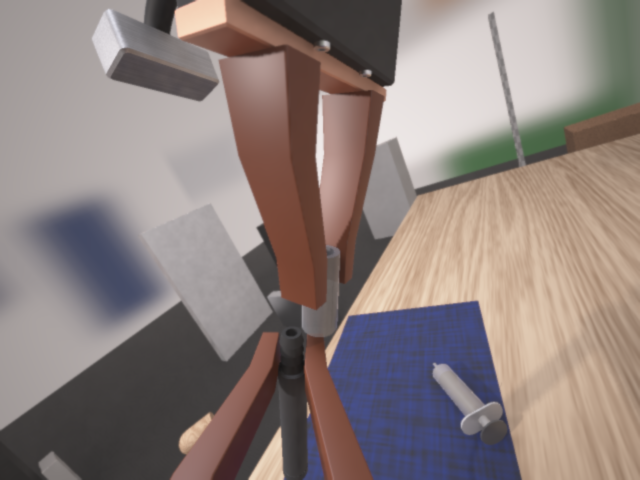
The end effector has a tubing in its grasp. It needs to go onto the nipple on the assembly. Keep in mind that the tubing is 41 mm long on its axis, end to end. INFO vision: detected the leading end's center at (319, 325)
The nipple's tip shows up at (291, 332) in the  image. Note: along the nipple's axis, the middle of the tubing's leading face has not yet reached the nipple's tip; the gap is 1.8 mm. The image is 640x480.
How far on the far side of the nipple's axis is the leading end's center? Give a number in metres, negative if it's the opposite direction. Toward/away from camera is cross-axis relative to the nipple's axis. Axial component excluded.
+0.0025

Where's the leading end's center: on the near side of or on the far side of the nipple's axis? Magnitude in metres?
0.0025 m to the far side

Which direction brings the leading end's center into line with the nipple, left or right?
left

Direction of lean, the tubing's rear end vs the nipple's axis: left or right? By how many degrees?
0°
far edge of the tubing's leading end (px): (318, 315)
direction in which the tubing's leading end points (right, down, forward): [-0.01, 0.94, 0.33]
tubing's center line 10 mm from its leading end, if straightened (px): (319, 308)
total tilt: 0°
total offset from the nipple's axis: 0.0144 m
